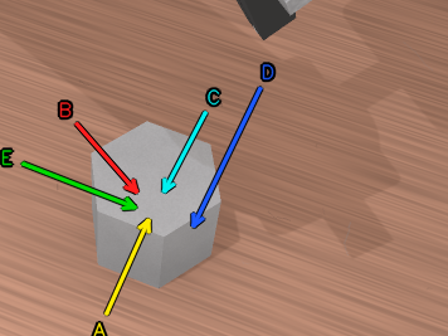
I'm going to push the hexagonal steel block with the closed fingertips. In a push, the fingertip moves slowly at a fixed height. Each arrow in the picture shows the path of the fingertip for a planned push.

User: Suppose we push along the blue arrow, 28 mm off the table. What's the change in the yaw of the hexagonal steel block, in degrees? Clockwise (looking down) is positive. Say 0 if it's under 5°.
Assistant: 53

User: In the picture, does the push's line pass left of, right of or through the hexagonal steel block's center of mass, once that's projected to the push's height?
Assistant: Right of it

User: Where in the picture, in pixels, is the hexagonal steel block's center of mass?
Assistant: (152, 205)

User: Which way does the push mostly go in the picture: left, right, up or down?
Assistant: down

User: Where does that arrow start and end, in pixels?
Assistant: From (260, 88) to (193, 225)
